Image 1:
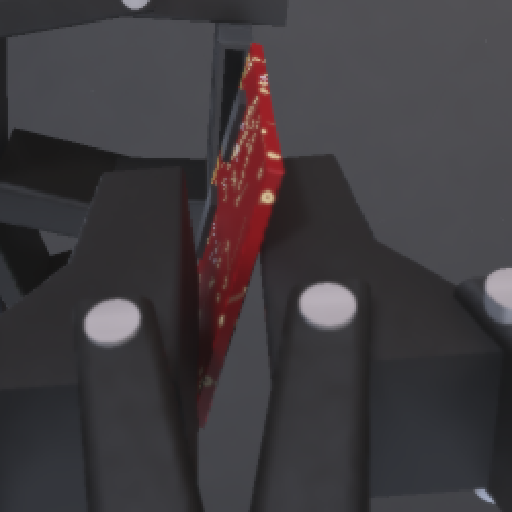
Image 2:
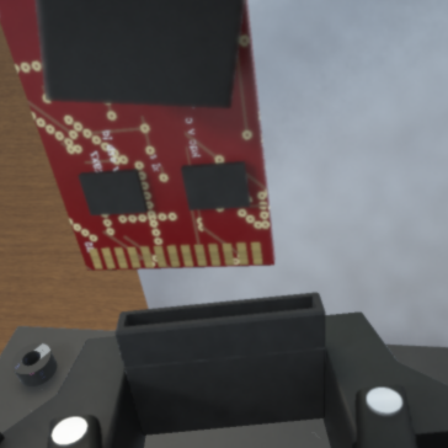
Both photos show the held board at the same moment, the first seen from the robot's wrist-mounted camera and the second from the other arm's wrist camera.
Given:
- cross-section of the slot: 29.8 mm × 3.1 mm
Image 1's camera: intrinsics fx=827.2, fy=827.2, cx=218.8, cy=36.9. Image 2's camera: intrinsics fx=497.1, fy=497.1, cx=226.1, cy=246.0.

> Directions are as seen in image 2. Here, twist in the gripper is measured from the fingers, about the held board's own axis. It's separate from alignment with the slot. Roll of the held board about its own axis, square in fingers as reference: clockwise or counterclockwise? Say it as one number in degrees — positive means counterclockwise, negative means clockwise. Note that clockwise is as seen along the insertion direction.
-20.0
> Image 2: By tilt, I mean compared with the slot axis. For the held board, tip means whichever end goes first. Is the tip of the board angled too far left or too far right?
Too far right
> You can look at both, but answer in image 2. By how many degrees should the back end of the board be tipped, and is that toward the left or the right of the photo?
2.7°, toward the right.
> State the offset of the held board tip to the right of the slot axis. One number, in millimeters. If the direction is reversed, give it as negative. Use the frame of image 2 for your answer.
-5
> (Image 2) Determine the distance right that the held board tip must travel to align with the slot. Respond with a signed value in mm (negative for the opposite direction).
5
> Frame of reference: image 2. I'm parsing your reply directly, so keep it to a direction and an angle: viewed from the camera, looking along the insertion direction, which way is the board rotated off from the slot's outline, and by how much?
clockwise 11.2°
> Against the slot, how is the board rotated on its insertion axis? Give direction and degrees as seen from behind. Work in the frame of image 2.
Clockwise 11.2°
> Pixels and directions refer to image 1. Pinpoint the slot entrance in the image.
(228, 139)
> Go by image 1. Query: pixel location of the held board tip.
(230, 134)
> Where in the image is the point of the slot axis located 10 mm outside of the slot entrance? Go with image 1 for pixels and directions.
(230, 167)
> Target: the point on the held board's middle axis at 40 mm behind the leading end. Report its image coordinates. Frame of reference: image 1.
(233, 282)
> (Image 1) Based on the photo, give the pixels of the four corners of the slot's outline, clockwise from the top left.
(225, 49), (245, 50), (232, 223), (213, 222)
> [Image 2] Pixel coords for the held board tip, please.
(178, 265)
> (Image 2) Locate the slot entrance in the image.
(219, 311)
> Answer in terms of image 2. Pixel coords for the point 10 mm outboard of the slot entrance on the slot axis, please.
(212, 257)
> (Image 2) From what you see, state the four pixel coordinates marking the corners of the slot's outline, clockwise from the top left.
(126, 314), (312, 295), (316, 307), (123, 327)
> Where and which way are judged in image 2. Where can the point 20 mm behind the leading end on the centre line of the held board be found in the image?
(148, 134)
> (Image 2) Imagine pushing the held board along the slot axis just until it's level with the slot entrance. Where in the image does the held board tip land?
(187, 315)
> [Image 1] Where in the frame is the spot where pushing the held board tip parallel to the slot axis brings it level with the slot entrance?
(229, 109)
